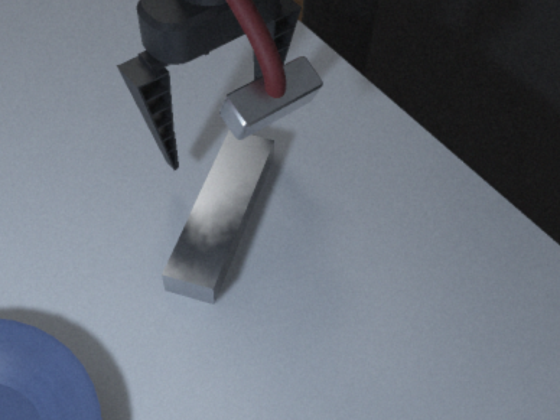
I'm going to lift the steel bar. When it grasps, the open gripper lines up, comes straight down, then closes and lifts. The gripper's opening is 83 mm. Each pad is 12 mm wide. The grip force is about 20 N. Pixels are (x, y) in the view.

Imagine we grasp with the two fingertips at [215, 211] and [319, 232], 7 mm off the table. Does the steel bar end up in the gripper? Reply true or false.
false
